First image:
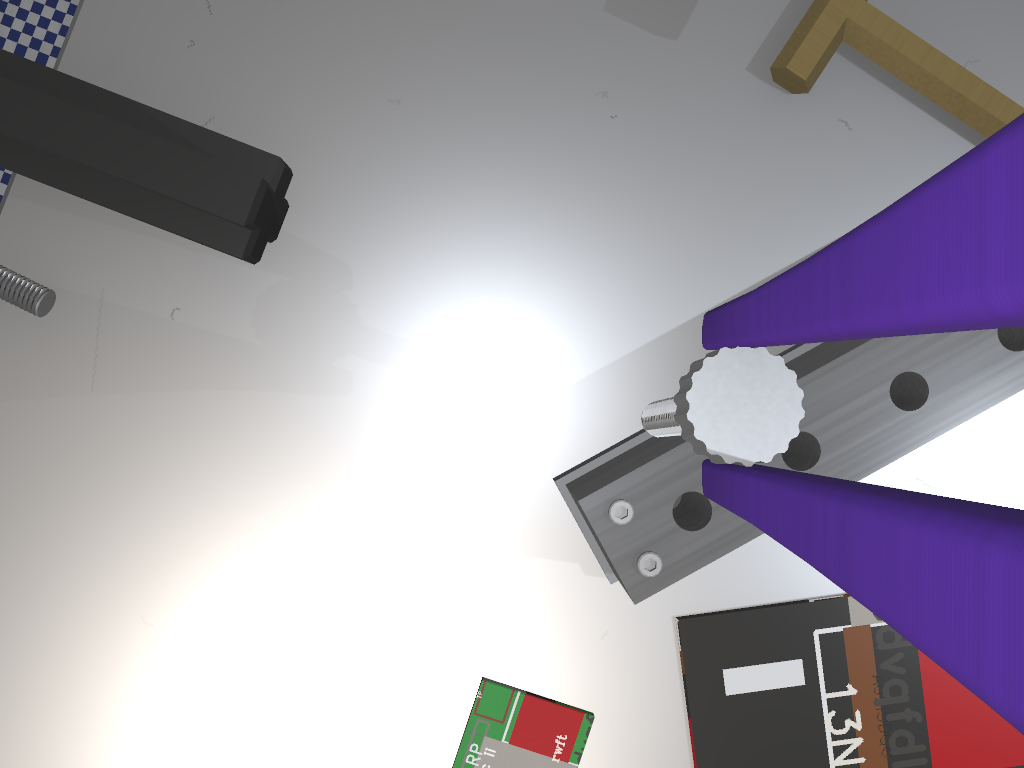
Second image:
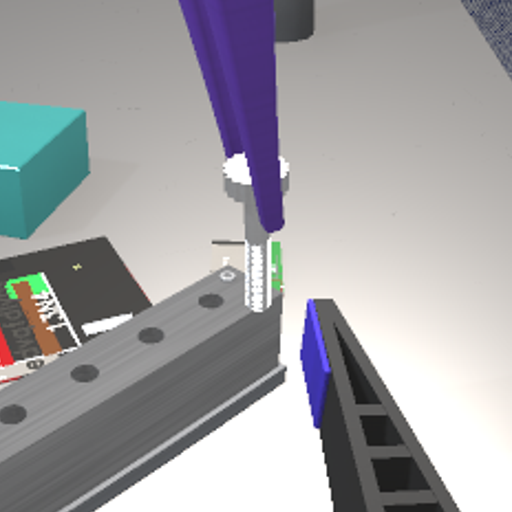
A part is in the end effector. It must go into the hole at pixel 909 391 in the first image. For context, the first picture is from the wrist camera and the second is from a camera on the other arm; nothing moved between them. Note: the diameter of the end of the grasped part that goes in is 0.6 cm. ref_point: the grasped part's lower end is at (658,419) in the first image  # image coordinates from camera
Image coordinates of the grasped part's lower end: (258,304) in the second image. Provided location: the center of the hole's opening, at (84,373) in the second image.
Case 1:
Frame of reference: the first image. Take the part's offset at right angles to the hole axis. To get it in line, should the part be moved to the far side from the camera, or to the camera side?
To the far side from the camera, 44.2 mm.
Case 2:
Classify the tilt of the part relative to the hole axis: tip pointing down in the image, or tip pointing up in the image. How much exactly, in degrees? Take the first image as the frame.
Down, 5°
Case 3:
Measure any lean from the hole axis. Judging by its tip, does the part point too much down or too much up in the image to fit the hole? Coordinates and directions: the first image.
down
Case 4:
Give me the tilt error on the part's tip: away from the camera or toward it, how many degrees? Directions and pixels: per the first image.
Toward the camera, 4°
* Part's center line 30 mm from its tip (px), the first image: (719,409)
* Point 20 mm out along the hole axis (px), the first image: (972,392)
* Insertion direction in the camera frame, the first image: [-0.03, -0.01, 1.00]
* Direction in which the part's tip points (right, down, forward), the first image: [-0.10, 0.07, 0.99]
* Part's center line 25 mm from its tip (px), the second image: (257,221)
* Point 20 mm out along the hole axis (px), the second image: (77,304)
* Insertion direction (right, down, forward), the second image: [0.02, 0.83, 0.55]
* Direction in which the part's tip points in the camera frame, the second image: [0.07, 0.78, 0.63]
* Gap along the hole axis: 8.1 mm
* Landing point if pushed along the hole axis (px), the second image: (257,331)
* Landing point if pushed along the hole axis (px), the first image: (649,417)
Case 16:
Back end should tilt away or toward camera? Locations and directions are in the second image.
away
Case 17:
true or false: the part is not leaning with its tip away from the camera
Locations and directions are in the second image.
false
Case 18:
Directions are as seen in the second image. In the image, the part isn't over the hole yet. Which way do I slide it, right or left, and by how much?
Left, 42.3 mm
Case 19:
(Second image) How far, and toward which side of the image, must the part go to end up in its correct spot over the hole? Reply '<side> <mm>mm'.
left 42.3mm
